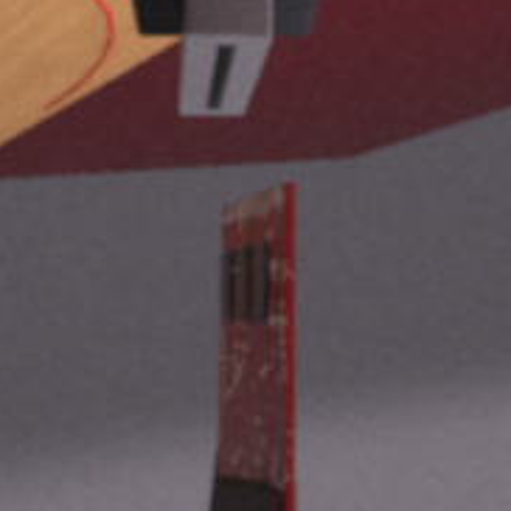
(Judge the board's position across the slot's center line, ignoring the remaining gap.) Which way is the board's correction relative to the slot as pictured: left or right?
Left
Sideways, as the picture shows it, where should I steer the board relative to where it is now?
Further left
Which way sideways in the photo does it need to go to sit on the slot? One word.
left
